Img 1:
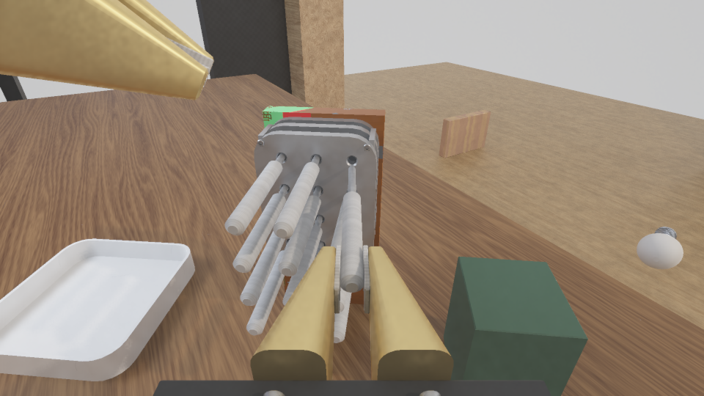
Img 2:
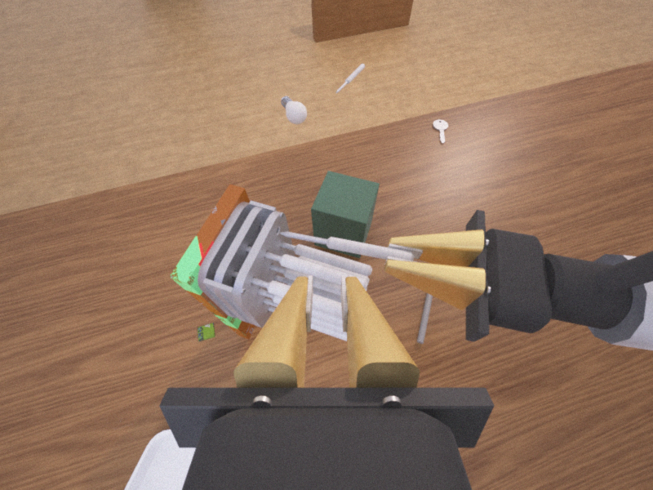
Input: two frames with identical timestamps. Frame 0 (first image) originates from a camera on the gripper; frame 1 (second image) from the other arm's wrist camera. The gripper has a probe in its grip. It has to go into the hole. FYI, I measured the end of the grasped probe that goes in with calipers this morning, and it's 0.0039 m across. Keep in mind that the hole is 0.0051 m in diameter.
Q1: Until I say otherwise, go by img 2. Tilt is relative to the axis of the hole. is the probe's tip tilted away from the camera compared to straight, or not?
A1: no
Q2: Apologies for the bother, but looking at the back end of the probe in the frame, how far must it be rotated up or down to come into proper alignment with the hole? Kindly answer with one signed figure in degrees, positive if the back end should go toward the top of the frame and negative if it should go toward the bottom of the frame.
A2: -6°
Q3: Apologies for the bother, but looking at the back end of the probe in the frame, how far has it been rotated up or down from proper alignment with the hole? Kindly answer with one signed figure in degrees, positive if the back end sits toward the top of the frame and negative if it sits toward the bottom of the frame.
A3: +6°
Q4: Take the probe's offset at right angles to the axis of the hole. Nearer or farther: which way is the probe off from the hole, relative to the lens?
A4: Farther
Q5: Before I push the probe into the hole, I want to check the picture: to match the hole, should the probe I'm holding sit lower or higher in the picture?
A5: higher
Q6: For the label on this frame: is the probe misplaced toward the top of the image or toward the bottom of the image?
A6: Bottom
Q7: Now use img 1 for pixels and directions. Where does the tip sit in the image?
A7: (352, 165)
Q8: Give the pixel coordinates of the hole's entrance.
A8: (351, 161)
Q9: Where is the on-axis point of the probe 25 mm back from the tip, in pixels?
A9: (352, 186)
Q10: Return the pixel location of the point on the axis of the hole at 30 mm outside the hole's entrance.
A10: (345, 186)
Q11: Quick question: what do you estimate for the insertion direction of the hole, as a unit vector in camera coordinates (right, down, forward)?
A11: [0.11, -0.50, 0.86]
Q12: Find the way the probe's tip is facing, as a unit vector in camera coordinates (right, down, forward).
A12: [0.00, -0.50, 0.86]
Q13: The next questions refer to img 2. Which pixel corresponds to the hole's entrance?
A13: (278, 231)
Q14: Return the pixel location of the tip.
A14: (279, 232)
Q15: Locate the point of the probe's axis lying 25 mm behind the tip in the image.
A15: (312, 239)
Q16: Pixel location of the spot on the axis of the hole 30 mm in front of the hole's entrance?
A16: (317, 242)
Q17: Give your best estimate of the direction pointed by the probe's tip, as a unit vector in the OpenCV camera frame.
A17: [-0.97, -0.19, 0.12]
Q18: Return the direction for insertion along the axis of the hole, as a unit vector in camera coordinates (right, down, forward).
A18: [-0.94, -0.28, 0.18]
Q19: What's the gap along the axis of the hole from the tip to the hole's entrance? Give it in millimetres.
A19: 0.2 mm
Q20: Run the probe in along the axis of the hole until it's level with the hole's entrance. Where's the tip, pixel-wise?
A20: (278, 232)
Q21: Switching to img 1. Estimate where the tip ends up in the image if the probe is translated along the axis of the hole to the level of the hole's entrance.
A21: (352, 164)
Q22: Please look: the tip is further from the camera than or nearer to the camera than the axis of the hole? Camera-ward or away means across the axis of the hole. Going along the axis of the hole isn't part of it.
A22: Further
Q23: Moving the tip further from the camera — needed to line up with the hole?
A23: No
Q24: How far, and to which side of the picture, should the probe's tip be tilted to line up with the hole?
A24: 6° to the right
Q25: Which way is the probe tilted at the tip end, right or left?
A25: Left
